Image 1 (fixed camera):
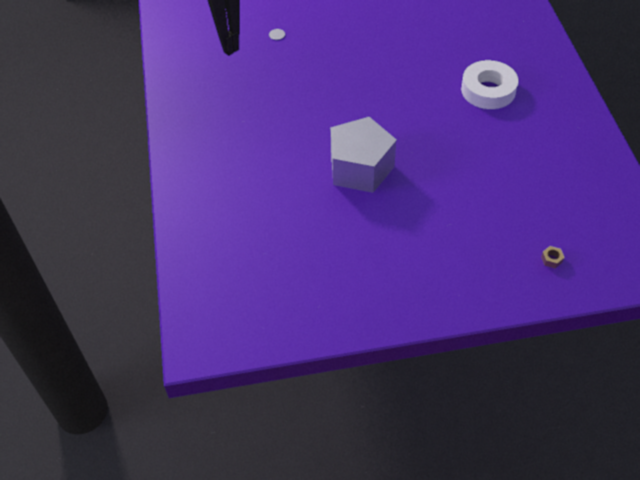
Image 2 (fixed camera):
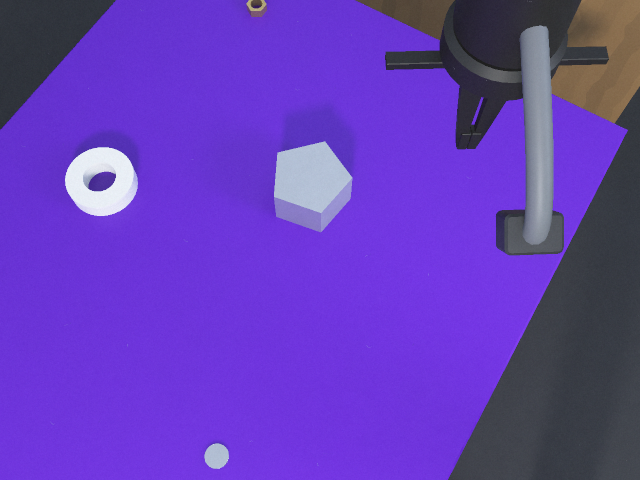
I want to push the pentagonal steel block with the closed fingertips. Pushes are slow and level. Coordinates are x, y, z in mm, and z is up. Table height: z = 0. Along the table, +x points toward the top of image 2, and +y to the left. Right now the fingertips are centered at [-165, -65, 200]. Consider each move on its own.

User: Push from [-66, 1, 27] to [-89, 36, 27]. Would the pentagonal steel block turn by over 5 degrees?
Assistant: Yes.

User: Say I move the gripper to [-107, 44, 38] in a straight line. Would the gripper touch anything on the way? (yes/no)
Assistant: yes

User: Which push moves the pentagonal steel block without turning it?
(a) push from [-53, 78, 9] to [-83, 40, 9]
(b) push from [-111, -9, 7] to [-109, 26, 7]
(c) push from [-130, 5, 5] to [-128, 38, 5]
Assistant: (b)

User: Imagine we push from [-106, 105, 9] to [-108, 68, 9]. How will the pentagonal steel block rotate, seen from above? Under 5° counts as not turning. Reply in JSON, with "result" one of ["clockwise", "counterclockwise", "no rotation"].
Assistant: {"result": "no rotation"}

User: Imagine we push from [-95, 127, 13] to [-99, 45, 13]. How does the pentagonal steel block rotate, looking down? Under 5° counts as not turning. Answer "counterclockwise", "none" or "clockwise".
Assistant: clockwise

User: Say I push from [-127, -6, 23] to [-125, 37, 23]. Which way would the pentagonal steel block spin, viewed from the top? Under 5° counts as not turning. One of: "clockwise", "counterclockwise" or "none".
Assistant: clockwise

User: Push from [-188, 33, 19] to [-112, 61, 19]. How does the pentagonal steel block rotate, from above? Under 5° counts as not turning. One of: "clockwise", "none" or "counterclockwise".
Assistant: clockwise

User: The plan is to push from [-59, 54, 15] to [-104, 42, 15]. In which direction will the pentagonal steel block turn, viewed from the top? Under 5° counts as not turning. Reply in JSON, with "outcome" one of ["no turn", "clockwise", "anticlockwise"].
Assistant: {"outcome": "clockwise"}

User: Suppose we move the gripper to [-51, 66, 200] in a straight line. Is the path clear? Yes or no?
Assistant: Yes

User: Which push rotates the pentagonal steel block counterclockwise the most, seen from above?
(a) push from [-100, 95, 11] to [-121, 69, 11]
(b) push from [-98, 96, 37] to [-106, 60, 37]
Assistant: (a)
